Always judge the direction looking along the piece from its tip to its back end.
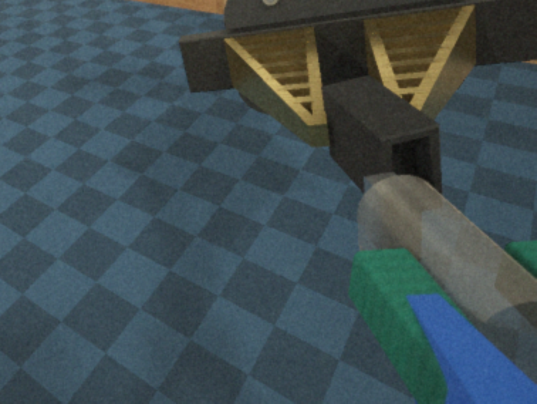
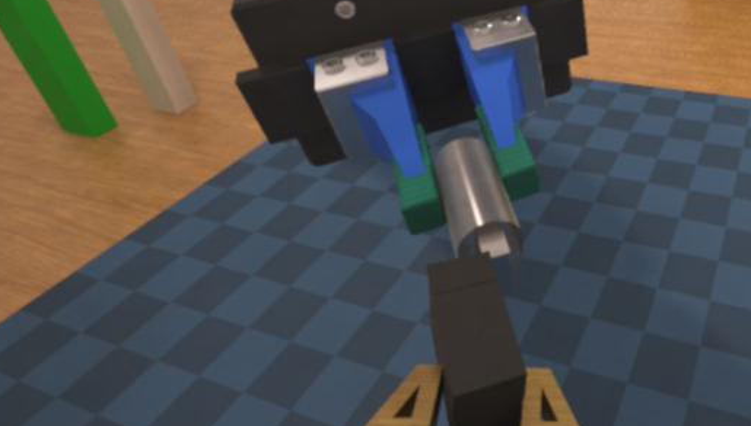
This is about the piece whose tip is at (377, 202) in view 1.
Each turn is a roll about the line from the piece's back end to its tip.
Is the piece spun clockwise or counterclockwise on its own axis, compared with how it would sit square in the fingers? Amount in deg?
Clockwise, 8°
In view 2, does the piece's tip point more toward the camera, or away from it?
Toward
